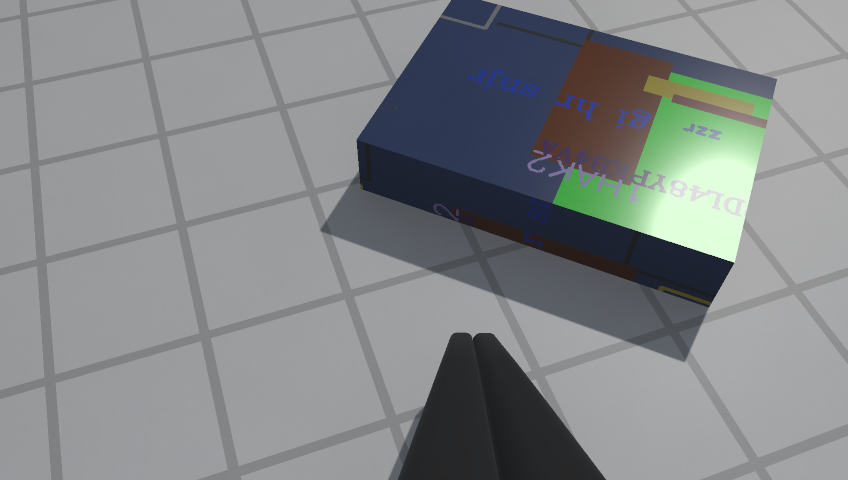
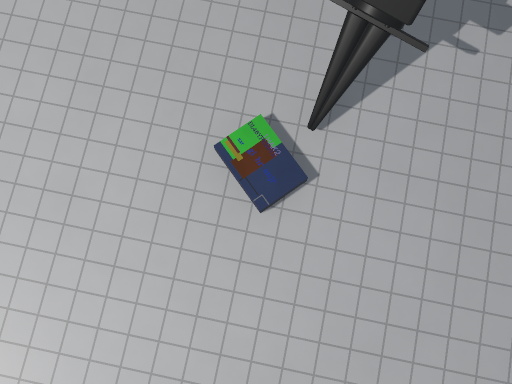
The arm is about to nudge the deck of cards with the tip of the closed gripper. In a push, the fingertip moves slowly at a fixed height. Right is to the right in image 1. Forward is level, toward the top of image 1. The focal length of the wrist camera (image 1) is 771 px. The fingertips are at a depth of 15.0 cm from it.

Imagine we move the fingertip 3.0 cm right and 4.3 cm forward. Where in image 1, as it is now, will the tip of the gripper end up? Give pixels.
[594, 182]

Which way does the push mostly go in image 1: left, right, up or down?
up

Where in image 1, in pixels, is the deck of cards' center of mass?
[569, 133]

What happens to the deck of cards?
It slides, and turns counterclockwise by about 15° (seen from above).
